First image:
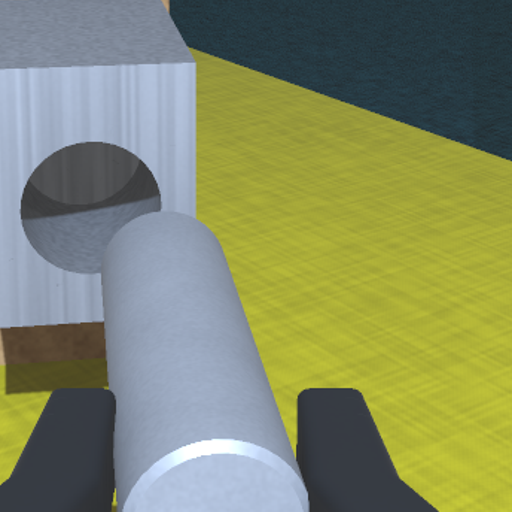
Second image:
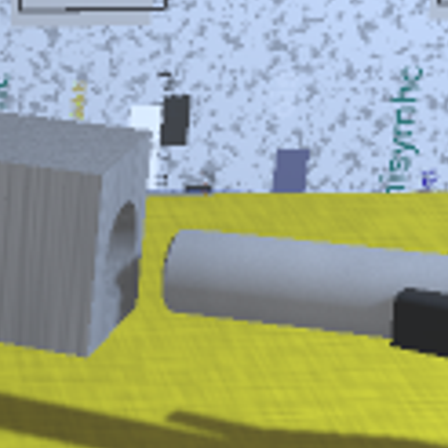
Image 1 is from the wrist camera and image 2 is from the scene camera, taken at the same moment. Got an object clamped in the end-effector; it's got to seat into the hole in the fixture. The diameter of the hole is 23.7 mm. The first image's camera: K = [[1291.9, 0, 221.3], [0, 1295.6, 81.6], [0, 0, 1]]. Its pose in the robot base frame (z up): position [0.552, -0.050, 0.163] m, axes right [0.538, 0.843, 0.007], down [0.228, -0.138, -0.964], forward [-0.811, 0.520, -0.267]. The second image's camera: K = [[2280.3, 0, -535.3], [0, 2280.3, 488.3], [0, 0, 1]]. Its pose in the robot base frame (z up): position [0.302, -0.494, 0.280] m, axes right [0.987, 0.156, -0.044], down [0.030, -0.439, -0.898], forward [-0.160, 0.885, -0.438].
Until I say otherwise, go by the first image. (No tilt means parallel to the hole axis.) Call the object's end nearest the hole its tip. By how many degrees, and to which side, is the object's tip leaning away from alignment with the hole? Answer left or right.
2 degrees, right

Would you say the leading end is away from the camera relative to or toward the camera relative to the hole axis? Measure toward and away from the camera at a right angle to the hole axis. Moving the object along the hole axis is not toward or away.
Away

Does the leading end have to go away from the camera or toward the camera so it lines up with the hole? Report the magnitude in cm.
Toward, 0.92 cm

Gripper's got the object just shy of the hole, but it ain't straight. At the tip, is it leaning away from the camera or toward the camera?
Away
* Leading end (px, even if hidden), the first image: (163, 269)
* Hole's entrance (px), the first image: (91, 208)
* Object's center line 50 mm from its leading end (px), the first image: (191, 406)
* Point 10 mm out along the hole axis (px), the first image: (95, 231)
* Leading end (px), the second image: (174, 270)
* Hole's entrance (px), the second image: (120, 250)
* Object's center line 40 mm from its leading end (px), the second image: (343, 288)
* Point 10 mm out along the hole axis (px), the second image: (162, 256)
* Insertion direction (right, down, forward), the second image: [-0.84, -0.20, 0.50]
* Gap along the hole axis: 1.03 cm
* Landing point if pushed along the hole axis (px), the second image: (132, 263)
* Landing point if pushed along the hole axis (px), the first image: (156, 244)
